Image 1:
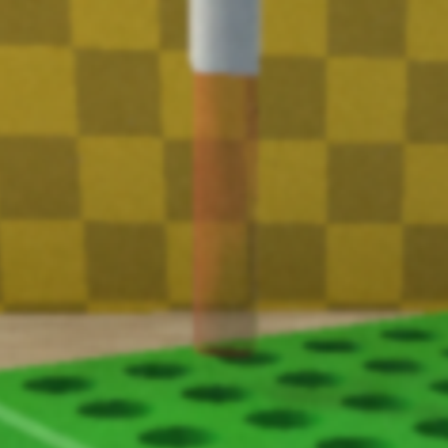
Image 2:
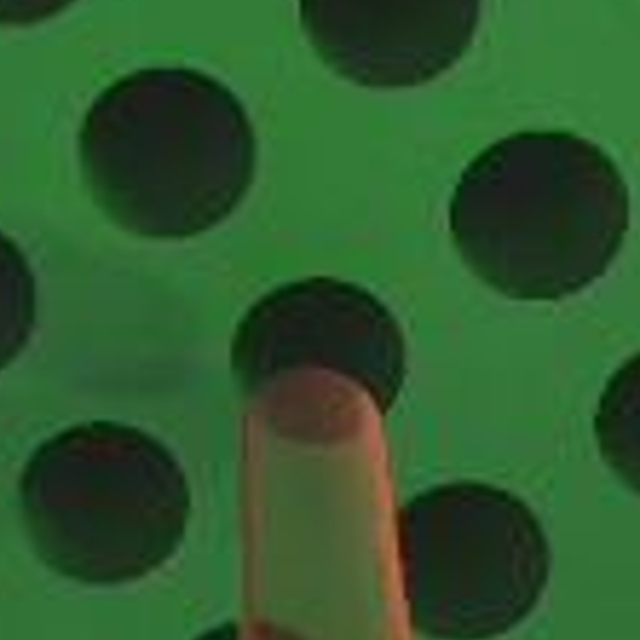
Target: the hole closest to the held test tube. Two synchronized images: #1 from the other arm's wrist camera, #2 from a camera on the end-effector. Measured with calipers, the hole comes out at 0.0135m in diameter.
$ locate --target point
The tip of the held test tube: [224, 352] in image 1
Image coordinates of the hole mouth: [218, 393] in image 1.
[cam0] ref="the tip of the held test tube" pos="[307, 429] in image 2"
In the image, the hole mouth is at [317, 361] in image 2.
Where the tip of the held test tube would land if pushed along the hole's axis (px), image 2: [302, 399]
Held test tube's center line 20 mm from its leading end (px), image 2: [317, 544]
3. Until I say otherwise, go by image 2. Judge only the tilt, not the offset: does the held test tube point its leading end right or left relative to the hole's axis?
Right
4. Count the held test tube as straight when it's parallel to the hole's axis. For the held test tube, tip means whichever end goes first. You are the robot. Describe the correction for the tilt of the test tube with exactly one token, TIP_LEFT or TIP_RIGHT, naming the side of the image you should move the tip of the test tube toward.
TIP_LEFT
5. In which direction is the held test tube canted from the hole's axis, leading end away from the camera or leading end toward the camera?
Toward
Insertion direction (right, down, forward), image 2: [0.01, -0.28, 0.96]
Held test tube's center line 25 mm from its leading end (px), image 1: [225, 207]
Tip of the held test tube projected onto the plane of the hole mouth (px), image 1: [225, 389]
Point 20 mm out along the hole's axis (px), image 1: [215, 279]
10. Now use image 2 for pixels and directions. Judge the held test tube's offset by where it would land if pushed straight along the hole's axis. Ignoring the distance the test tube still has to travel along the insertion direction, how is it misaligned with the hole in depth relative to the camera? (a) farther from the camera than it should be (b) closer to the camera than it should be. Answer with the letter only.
a
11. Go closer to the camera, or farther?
Closer.
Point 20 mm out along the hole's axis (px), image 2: [335, 453]
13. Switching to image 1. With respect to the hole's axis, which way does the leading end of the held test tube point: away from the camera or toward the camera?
Toward
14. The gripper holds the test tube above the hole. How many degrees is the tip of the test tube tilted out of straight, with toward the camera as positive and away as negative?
+3°
